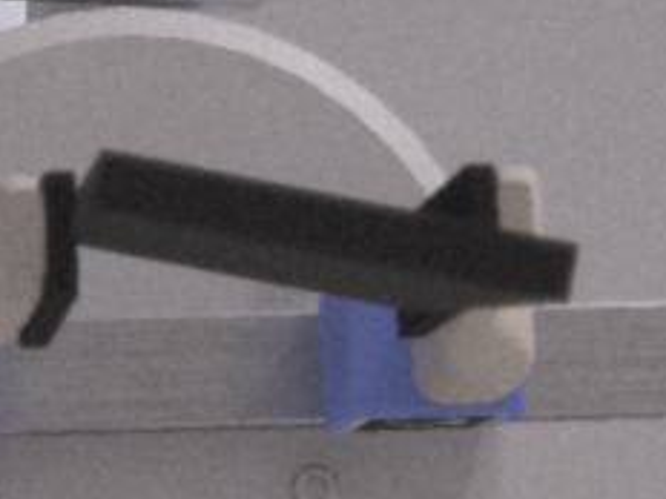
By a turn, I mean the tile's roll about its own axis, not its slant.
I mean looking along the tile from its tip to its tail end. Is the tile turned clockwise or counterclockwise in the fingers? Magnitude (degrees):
12 deg clockwise
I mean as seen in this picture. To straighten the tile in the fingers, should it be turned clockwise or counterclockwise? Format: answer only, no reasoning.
Counterclockwise
